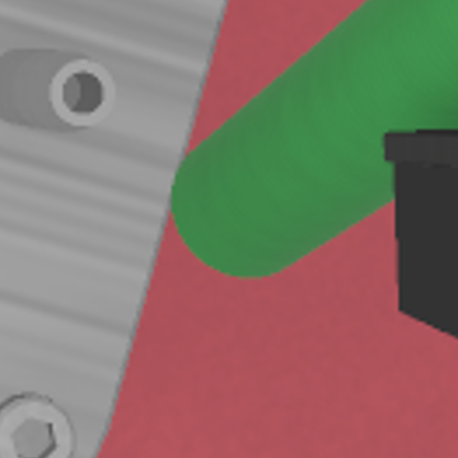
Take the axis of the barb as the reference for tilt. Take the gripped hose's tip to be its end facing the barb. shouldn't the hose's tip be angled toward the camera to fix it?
yes

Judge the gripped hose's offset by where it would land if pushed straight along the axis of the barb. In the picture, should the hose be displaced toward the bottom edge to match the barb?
No

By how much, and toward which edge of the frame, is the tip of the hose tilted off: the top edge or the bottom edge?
16.6° toward the bottom edge

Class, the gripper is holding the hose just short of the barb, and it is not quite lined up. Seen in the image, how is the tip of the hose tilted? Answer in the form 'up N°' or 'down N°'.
down 16.6°

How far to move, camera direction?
5.0 mm toward the camera.

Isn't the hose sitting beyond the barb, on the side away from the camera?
Yes

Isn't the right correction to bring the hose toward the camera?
Yes
